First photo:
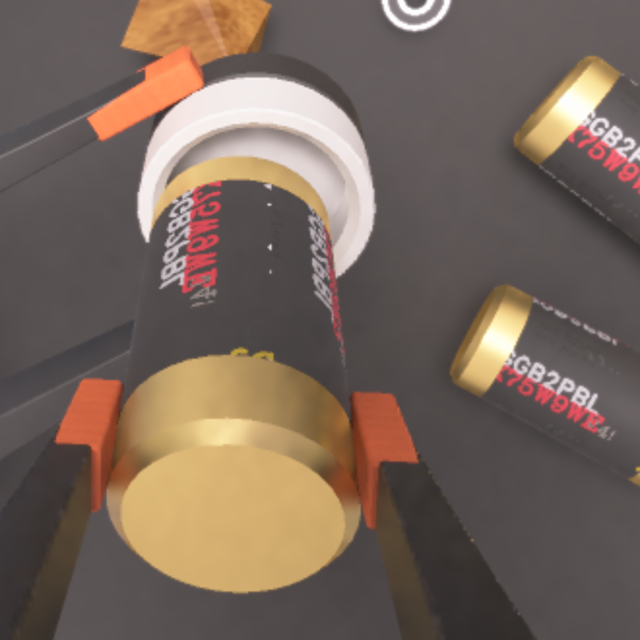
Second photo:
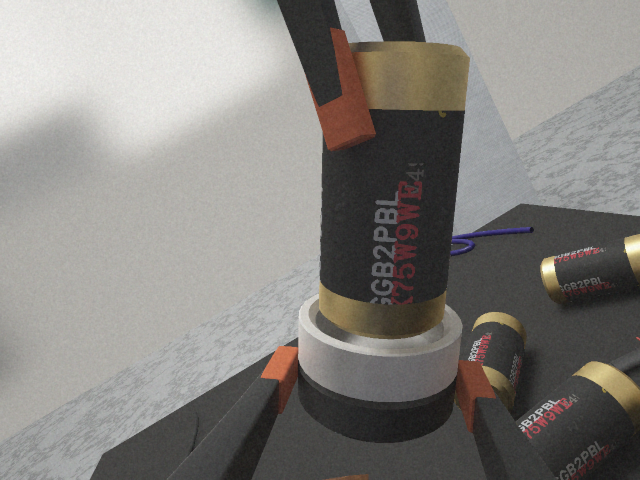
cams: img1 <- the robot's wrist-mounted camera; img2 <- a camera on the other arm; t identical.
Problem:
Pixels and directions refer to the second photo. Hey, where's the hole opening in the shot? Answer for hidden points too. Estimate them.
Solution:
(379, 314)
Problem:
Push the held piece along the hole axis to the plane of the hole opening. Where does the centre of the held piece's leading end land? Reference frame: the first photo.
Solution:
(240, 220)
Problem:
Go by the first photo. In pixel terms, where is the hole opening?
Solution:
(254, 213)
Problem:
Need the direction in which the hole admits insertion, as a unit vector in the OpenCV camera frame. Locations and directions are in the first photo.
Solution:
[0.09, -0.52, 0.85]
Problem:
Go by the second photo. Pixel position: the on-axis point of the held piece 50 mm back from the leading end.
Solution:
(393, 105)
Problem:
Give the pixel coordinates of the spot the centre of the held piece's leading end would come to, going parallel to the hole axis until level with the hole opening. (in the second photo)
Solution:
(379, 319)
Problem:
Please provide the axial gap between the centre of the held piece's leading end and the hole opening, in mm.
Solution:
1.5 mm
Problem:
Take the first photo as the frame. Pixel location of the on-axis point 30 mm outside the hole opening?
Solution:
(254, 327)
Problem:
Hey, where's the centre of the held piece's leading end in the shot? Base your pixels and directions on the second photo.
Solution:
(380, 313)
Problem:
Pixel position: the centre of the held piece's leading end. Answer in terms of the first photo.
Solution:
(240, 225)
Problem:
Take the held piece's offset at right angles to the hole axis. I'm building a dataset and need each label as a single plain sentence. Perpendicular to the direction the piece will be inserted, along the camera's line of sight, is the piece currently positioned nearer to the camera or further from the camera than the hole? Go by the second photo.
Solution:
It is positioned nearer to the camera.
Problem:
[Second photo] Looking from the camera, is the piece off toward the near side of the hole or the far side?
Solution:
Near side
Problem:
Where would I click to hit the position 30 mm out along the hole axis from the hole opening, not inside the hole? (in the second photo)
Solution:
(386, 198)
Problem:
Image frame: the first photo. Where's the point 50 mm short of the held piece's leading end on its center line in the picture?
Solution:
(233, 446)
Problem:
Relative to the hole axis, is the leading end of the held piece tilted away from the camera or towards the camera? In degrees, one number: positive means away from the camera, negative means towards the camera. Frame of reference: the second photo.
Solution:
0
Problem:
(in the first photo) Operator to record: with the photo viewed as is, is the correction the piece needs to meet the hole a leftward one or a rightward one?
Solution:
Rightward
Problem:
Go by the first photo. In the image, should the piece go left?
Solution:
No
